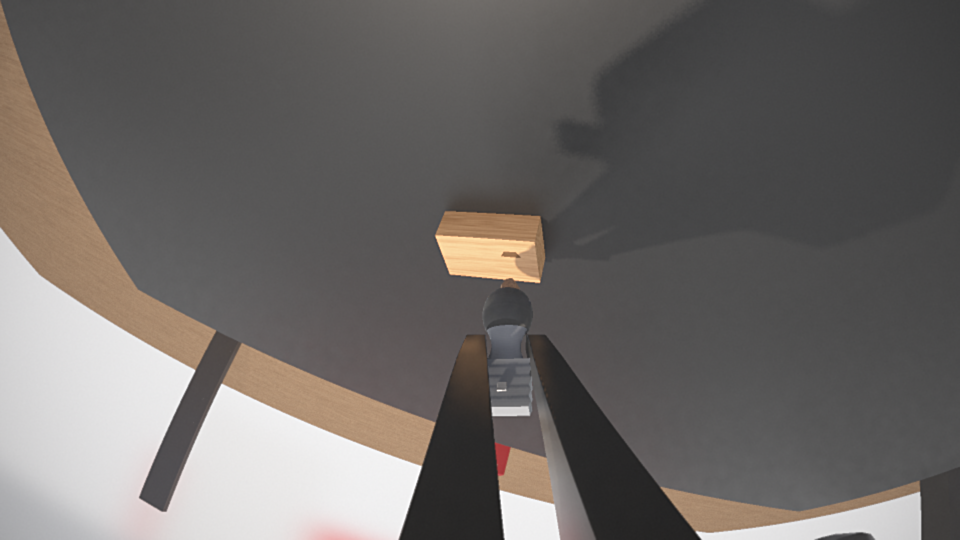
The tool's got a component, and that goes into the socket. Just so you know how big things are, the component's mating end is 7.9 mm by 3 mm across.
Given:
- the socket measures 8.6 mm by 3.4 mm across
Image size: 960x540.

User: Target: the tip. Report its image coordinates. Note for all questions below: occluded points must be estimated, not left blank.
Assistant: (509, 279)

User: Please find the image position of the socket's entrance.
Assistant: (510, 254)

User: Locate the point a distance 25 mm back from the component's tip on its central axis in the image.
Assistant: (506, 332)

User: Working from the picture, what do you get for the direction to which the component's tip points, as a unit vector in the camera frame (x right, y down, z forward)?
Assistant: [0.08, -0.72, 0.69]

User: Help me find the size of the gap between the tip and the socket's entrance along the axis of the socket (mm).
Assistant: 11

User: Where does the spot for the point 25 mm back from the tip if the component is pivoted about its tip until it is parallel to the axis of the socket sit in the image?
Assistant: (494, 335)

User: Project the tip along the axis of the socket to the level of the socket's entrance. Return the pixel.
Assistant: (515, 257)

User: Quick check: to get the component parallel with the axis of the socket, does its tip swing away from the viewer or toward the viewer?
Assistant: Toward

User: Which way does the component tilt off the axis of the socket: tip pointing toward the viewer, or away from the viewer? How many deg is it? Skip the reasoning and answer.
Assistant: 9° away

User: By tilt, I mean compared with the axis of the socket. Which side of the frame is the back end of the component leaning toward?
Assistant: Right

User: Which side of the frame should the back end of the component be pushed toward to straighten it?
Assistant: Left

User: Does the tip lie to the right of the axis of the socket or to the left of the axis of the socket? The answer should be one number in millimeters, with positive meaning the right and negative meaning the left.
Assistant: 2

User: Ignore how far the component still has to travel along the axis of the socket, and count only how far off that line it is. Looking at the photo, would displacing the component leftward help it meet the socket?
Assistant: Yes

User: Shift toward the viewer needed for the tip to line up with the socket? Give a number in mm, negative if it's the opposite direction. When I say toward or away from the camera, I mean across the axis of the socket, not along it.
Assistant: 1
